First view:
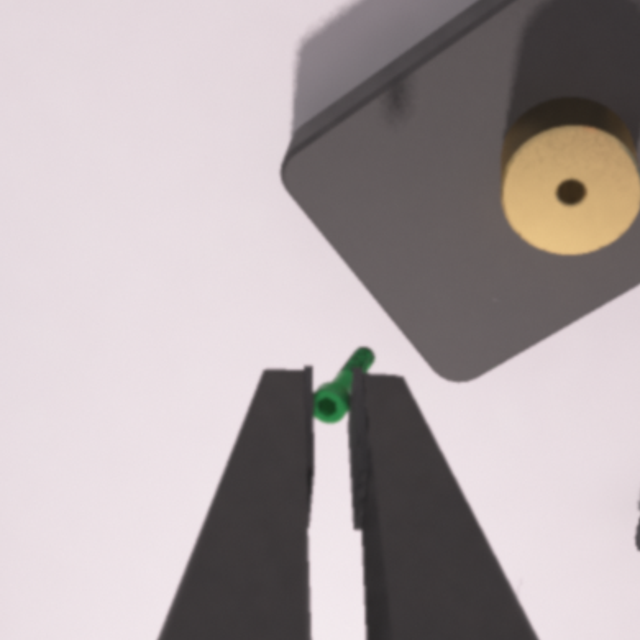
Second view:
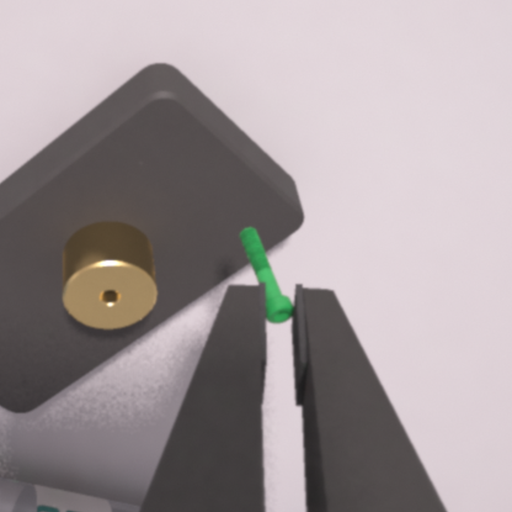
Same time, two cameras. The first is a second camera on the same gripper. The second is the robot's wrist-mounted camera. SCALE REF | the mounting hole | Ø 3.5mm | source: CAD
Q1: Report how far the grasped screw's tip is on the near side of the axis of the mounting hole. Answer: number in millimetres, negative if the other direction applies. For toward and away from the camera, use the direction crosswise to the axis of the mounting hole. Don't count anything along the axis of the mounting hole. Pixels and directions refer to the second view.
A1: 20

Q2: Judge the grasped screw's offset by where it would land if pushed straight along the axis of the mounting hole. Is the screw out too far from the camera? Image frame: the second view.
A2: No

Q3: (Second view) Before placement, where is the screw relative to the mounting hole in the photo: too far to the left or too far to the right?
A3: It's too far to the right.

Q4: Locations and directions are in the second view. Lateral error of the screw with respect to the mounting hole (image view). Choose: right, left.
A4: Right

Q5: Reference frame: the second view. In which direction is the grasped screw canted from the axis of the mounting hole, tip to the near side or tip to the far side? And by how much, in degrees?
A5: near side, 9.1°

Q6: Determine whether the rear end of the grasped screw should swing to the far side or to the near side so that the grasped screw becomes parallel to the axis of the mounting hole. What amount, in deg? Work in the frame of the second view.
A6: near side, 9.1°

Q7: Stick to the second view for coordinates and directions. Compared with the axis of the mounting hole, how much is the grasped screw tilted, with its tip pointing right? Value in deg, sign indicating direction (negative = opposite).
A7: -9.3
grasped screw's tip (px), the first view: [364, 356]
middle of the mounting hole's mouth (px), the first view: [571, 192]
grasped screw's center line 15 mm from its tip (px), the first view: [333, 398]
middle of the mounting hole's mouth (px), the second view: [110, 297]
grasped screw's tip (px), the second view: [247, 233]
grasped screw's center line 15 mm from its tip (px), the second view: [276, 303]
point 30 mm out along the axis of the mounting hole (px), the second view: [116, 427]
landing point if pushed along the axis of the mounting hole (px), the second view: [240, 200]
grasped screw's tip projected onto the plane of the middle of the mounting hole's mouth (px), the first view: [370, 324]
